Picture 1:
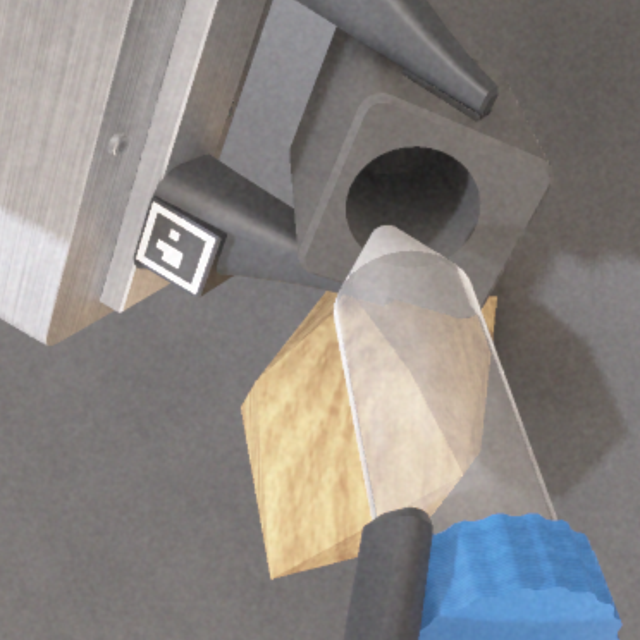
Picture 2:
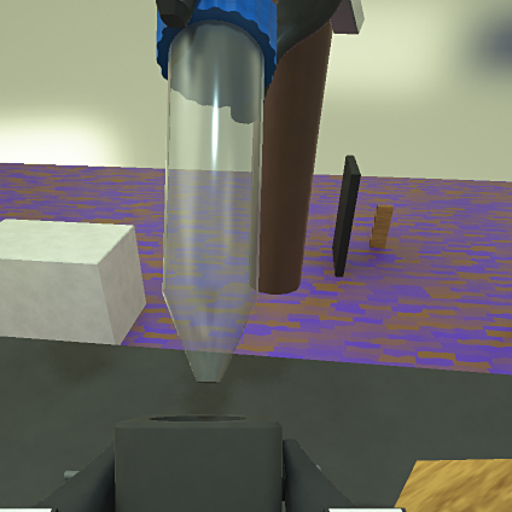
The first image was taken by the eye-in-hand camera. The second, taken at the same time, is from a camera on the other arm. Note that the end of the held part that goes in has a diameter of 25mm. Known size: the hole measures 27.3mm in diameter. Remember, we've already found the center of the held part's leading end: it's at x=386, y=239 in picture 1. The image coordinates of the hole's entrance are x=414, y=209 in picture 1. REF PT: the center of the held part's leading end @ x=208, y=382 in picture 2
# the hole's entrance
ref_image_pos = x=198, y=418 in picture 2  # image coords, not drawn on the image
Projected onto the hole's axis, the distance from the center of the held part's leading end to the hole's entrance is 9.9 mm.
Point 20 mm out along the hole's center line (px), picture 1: x=428, y=263
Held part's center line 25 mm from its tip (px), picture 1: x=408, y=318
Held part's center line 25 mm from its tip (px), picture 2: x=210, y=287
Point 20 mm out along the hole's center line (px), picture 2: x=198, y=346
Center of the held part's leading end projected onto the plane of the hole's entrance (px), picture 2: x=208, y=419
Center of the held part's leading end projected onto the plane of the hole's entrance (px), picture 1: x=380, y=213

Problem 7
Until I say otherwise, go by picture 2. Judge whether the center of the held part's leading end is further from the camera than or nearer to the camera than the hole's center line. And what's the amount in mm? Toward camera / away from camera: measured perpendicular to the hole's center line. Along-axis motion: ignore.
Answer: Nearer, 6.2 mm

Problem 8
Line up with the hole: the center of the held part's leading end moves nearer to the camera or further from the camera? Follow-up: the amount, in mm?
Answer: Further, 6.2 mm

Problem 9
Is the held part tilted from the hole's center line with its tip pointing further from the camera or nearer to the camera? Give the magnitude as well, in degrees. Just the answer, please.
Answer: Nearer, 2.9°

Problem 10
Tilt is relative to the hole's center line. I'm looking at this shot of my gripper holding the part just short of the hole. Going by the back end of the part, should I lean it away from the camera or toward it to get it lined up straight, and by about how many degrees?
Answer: Toward the camera, 2.9°

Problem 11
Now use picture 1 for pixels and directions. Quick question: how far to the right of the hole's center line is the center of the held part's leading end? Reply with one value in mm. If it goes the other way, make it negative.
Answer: -6.7
